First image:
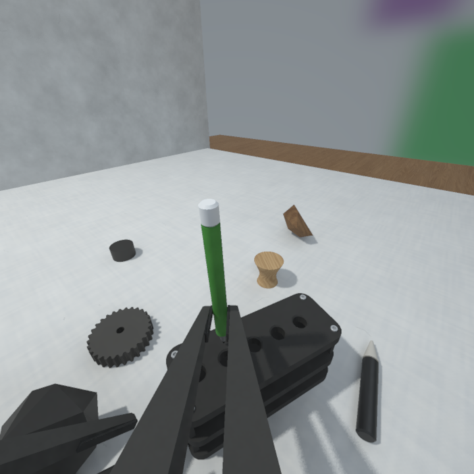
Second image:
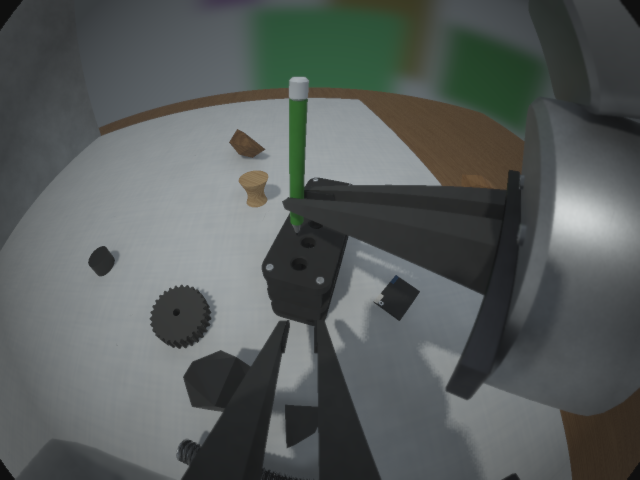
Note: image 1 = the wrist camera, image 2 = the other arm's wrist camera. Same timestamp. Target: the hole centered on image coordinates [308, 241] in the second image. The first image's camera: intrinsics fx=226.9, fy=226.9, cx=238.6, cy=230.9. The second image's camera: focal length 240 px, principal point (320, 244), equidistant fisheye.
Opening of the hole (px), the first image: (227, 357)
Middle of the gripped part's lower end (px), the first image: (223, 342)
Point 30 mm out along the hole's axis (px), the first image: (225, 321)
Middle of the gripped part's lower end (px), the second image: (297, 235)
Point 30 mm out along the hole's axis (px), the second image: (308, 200)
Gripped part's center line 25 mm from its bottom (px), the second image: (296, 202)
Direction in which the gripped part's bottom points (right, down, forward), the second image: [-0.07, 0.63, 0.77]
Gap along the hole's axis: 1.9 mm
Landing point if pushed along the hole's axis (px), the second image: (297, 237)
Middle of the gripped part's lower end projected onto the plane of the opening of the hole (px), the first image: (223, 344)
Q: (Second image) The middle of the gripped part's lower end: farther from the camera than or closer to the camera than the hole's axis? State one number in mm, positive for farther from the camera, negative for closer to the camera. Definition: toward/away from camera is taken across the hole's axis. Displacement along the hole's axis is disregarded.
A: 3.7
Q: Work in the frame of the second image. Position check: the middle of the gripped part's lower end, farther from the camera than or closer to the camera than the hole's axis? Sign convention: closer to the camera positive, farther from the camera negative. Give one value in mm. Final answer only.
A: -3.7
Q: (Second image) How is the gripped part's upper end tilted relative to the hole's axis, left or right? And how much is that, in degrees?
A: 1° right
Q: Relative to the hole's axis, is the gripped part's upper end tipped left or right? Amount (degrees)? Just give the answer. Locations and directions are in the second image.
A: 1° right
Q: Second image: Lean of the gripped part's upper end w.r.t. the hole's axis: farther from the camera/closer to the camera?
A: Closer
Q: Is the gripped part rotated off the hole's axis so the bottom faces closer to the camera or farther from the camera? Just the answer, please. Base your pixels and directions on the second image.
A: Farther
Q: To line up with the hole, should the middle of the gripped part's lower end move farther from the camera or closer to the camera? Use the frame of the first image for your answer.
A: Closer
